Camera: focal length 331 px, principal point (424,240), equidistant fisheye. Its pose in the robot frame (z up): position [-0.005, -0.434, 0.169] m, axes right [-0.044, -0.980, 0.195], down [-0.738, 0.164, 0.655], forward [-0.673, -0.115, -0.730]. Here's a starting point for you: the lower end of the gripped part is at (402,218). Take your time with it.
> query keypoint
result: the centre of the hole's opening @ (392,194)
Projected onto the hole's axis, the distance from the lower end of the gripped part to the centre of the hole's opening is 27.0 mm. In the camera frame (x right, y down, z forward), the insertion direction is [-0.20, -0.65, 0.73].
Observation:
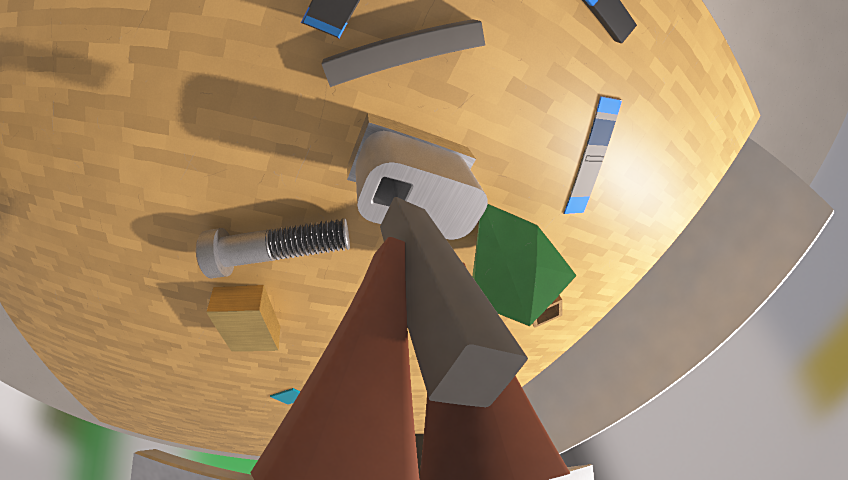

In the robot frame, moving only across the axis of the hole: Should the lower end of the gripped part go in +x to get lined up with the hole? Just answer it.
no
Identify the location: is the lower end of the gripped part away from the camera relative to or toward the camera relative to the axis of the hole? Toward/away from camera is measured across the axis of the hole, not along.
toward
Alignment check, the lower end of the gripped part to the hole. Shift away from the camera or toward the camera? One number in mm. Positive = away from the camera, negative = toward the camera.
+6.8
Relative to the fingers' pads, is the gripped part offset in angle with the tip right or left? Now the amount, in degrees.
right, 3°
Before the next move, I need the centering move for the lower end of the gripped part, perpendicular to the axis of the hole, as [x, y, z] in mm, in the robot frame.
[-7.0, 1.4, 0.0]
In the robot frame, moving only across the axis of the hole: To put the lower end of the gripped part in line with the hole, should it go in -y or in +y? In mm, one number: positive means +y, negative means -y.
+1.4
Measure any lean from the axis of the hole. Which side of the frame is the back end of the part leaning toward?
Right
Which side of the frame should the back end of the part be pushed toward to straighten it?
Left
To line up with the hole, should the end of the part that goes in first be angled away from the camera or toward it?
toward
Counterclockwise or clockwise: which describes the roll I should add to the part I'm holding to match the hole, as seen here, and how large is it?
Counterclockwise, 6°.
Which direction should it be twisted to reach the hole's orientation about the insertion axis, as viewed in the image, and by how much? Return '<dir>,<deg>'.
counterclockwise,6
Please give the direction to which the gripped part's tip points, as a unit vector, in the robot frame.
[-0.30, 0.04, -0.95]
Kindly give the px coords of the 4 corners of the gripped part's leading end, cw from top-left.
(394,196), (426,209), (410,240), (379,227)
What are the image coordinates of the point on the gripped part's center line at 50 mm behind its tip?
(438,293)
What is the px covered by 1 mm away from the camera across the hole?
1.9
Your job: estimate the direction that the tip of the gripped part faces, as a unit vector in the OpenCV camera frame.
[-0.22, -0.39, 0.89]
